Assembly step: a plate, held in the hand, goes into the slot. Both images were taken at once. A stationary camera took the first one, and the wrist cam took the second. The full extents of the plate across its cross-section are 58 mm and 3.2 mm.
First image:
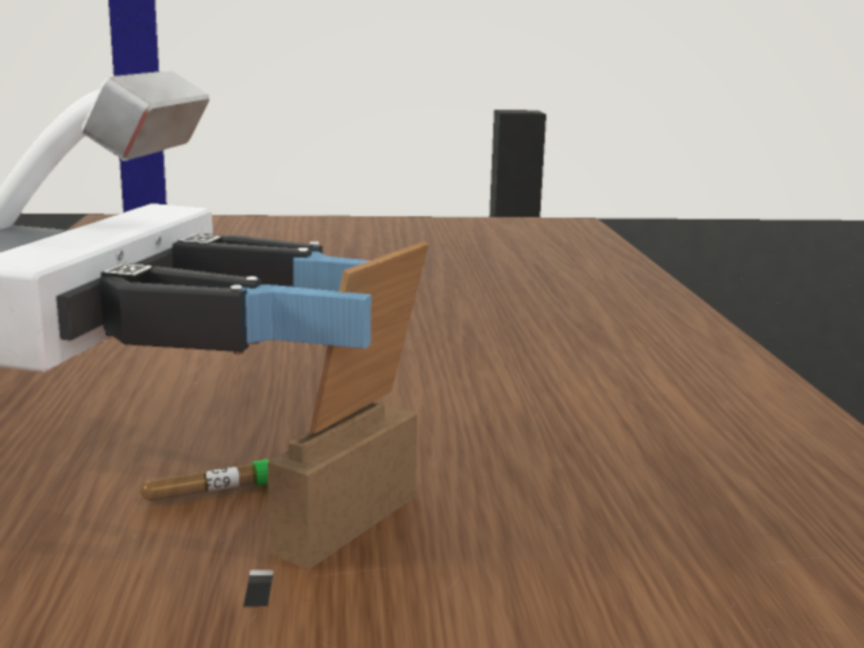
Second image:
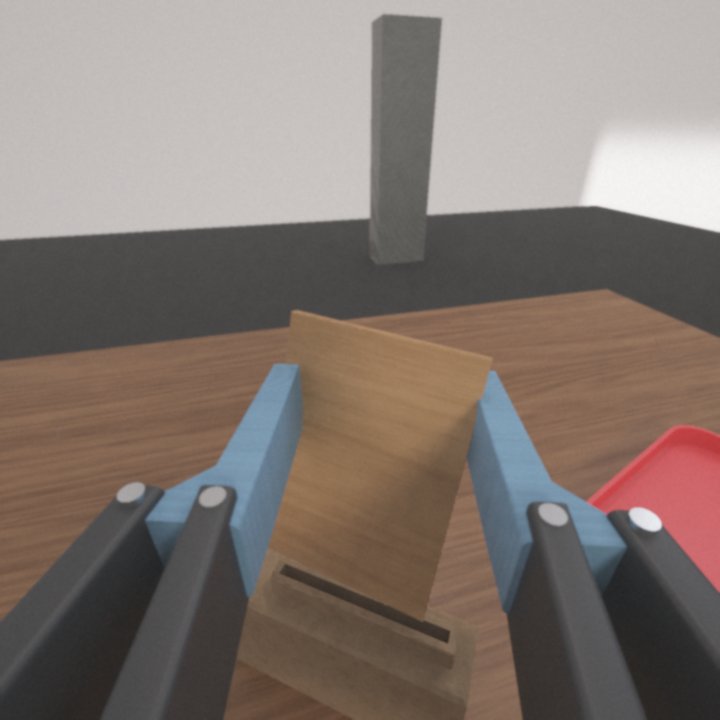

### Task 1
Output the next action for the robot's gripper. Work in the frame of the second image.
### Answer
Swing the plate's top 9.9 degrees to the left and 13.5 degrees toward the viewer, pivoting on its leading end. Move the plate 6 mm to the right and 5 mm toward the viewer. Then guide it straight in.
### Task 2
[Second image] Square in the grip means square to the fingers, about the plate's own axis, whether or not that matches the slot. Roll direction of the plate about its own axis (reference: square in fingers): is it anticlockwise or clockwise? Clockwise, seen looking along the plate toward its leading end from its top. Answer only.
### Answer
clockwise
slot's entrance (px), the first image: [338, 422]
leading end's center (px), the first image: [352, 410]
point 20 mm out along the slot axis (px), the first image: [338, 383]
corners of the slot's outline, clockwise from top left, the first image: [295, 441], [372, 402], [378, 404], [302, 444]
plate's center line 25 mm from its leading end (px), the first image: [362, 367]
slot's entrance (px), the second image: [359, 600]
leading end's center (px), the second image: [340, 578]
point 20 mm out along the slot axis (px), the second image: [359, 562]
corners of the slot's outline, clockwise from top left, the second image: [285, 563], [450, 630], [448, 643], [279, 573]
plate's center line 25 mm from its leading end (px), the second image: [351, 514]
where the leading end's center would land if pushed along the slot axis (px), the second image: [340, 585]
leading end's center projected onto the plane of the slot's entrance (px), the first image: [352, 418]
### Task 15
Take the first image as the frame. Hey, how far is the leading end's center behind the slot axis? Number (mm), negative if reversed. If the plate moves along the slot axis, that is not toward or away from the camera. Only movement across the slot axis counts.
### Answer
5
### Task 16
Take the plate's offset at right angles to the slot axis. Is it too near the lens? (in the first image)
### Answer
No
